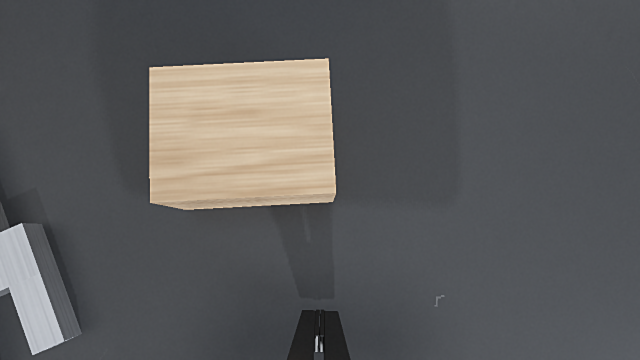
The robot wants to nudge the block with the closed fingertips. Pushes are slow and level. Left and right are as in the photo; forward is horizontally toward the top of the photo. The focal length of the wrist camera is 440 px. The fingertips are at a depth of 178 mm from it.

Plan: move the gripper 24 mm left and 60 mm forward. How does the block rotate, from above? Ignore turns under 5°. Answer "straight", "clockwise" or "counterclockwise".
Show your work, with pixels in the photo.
The push goes from (319, 317) to (263, 171).
In the photo, it goes mostly up.
The center of mass is at (250, 141). Projected to the push's height, it's at (254, 147).
The push's line passes through the center of mass.
Pushing up, through the center of mass, slides it with almost no turn.
Answer: straight

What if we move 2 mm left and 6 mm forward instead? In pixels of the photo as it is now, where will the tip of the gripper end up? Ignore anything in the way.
(316, 300)
